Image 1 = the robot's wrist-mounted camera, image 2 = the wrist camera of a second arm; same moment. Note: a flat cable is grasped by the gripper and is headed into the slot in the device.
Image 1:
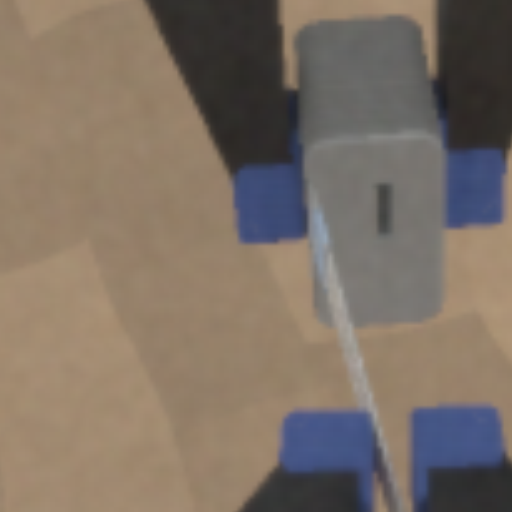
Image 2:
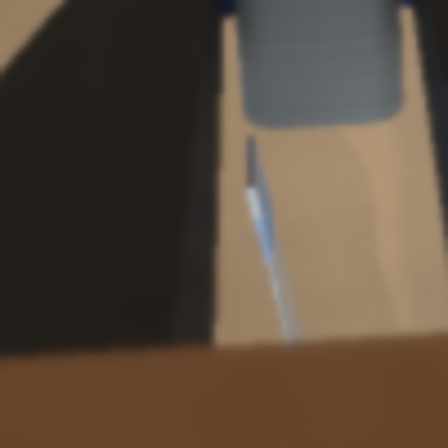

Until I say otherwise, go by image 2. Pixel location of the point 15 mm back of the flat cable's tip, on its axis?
[277, 267]

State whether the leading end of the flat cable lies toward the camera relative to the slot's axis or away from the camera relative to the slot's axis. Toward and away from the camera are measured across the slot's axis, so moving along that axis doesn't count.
Toward

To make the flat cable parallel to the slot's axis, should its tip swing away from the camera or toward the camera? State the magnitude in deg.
1.0 degrees away

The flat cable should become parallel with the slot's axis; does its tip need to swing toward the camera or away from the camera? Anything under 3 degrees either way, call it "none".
none

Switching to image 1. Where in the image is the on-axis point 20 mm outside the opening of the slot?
[399, 328]

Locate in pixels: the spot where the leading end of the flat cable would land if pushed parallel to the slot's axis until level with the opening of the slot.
[307, 171]

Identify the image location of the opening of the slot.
[384, 211]

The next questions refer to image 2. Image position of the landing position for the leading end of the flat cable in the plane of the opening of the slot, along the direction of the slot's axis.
[246, 108]

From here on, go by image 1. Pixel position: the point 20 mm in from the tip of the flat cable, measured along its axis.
[345, 333]

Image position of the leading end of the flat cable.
[311, 210]

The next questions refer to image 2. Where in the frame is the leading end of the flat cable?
[251, 161]

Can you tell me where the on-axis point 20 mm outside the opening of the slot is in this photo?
[337, 202]

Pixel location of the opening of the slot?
[329, 58]

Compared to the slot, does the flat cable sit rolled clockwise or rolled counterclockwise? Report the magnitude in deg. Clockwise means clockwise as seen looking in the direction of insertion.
0.0 degrees

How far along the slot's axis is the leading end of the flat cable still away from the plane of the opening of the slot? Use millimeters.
7.0 mm

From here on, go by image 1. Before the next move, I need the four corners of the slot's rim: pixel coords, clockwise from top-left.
[376, 185], [390, 184], [391, 237], [378, 238]

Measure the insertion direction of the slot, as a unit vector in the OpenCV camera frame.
[-0.09, -0.65, 0.75]

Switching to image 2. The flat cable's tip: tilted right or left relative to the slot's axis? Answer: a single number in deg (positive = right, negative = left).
-7.6

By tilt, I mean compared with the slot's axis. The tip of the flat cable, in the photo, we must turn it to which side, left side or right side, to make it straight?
right

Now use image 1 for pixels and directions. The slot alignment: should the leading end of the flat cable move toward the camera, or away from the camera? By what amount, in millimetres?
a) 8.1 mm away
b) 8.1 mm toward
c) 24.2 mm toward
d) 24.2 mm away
a

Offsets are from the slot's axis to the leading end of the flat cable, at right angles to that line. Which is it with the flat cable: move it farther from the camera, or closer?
Move it farther from the camera, 8.1 mm.

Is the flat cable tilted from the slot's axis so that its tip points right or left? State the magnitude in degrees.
7.5 degrees left
